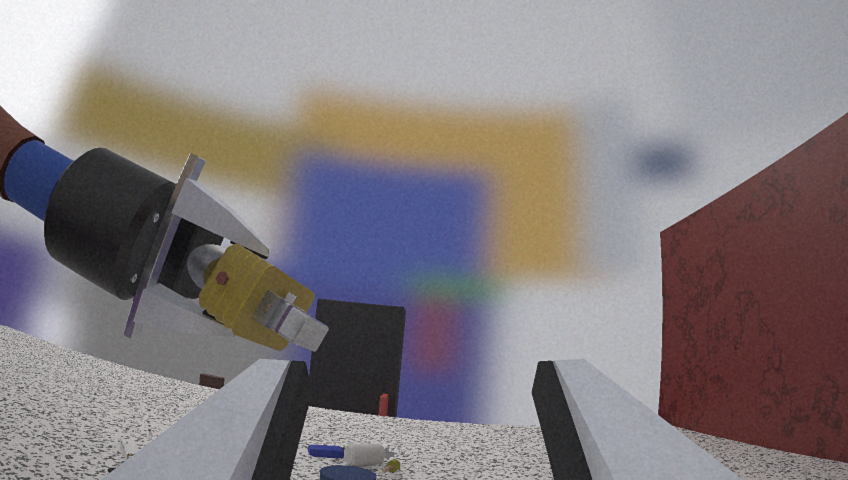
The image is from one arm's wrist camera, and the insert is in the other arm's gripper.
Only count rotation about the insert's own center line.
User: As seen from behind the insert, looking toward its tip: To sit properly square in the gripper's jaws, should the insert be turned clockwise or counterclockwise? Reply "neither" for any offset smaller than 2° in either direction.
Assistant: Clockwise

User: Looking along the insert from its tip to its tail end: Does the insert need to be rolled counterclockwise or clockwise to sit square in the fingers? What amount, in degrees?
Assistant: Counterclockwise, 13°

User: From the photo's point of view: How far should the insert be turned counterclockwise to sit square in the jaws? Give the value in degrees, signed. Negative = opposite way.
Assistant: 13

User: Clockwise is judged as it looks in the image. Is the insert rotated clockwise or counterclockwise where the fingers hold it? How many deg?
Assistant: Clockwise, 13°
